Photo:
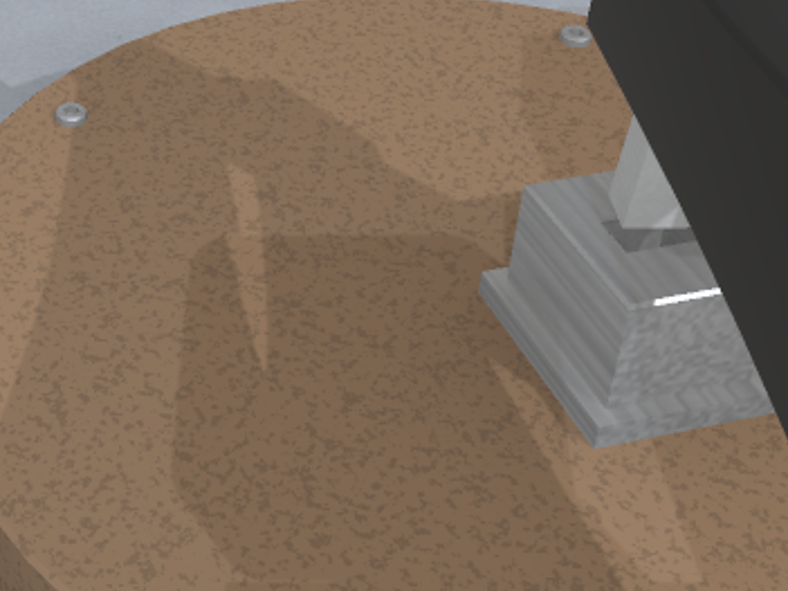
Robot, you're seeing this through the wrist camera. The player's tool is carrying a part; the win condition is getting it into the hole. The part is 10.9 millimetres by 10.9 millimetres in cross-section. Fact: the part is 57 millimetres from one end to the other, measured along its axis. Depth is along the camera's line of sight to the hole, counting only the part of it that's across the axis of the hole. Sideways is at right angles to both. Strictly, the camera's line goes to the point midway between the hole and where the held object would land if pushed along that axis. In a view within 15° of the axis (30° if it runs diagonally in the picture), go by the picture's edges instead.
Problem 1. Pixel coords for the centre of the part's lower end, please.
(670, 210)
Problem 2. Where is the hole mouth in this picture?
(664, 226)
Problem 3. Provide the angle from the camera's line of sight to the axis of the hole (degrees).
54
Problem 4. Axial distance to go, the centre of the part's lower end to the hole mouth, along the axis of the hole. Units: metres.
0.004 m
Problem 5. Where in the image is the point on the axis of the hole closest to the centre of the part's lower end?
(670, 198)
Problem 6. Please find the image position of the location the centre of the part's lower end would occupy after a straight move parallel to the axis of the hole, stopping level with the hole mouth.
(663, 238)
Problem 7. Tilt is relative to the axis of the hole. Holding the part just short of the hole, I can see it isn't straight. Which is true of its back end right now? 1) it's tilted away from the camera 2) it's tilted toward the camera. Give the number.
2
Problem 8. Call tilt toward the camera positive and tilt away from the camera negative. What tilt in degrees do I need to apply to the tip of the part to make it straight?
+8°
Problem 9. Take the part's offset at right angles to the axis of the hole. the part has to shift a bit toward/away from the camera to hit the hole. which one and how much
away, 2 mm
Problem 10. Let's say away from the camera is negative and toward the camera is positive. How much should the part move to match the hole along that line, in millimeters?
-2 mm
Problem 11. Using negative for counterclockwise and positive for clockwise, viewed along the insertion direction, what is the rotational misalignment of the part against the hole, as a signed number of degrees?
+13°
